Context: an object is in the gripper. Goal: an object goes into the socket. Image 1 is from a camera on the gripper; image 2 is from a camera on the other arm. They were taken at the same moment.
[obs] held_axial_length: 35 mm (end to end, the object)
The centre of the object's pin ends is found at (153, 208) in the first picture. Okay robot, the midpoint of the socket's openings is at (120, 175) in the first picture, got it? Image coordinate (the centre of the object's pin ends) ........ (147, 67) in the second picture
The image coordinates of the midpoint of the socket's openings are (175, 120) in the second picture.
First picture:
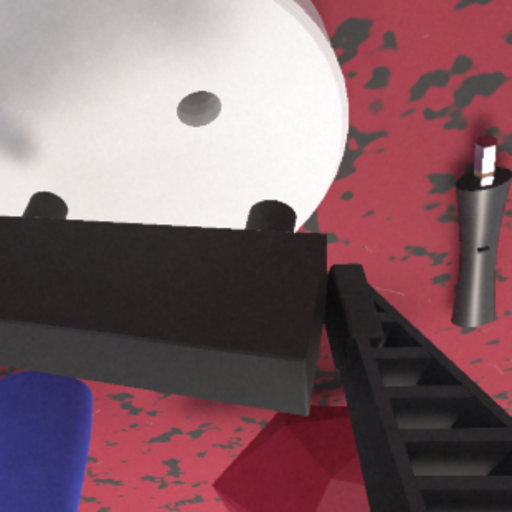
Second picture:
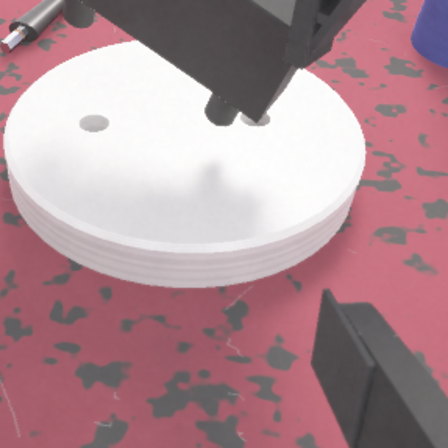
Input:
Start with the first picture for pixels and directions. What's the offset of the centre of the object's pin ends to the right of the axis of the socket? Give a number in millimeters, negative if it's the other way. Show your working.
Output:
Leading end at (153, 208), socket at (120, 175)
Gap along the axis ≈ 15.4 mm
Pushed straight in, it lands at (148, 154)
Its miss has a component of 29.6 px right
Scale that way ≈ 4.75 px/mm
Offset = 29.6 / 4.75 = 6.2 mm
Final answer: +6.2
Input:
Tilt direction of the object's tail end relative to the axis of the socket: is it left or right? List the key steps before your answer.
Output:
Leading end at (153, 208)
30 mm back along its center line: (108, 335)
If it were straight, that would be at (165, 337)
The difference has a component of 56.6 px left
At about 5.89 px/mm, that's 56.6 / 5.89 = 9.6 mm
Its tail end leans asin(9.6 / 30) = 19° that way, so its leading end points right
Final answer: left
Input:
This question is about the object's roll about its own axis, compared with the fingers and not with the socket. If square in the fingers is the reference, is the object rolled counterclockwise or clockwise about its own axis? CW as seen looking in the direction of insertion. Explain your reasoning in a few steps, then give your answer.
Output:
Across its leading end, its midline runs from (33, 202) to (296, 214)
Square in the fingers, that would run from (26, 182) to (294, 236)
So it's rolled about 13° counterclockwise
Final answer: counterclockwise
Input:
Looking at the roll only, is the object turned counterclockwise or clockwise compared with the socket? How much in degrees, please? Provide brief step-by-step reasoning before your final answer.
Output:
Across its leading end, its midline runs from (33, 202) to (296, 214)
Matched to the socket, that would run from (72, 249) to (263, 151)
So it's rolled about 34° clockwise
Final answer: clockwise, 34 degrees
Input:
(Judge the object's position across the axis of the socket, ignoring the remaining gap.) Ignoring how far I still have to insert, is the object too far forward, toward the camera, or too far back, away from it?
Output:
It's too far forward.
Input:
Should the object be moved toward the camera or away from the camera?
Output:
away from the camera
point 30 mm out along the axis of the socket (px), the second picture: (183, 9)
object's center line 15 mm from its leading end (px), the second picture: (166, 16)
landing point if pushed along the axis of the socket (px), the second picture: (145, 120)
